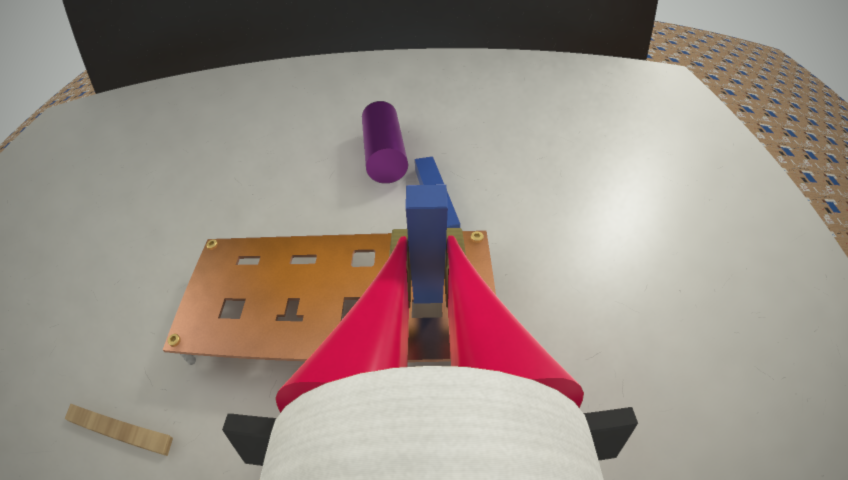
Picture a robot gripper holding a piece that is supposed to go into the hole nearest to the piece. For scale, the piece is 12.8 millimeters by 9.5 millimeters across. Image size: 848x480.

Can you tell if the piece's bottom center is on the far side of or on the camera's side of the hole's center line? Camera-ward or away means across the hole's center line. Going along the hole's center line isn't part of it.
far side
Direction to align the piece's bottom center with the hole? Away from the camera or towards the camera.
towards
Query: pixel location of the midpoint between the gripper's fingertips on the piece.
[427, 248]
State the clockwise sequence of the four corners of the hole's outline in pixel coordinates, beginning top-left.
[411, 299], [441, 298], [442, 317], [411, 317]
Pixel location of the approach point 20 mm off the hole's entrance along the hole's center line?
[425, 279]
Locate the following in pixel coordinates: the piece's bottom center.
[428, 294]
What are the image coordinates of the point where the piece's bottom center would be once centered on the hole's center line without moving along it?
[426, 305]
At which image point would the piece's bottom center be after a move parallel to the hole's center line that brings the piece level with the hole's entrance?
[428, 297]
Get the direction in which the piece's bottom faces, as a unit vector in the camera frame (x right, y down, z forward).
[0.02, 0.54, 0.84]
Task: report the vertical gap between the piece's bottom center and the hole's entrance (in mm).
2.3 mm
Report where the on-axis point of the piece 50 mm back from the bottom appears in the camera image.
[427, 231]
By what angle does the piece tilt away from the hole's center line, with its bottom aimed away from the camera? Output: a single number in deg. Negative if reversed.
12
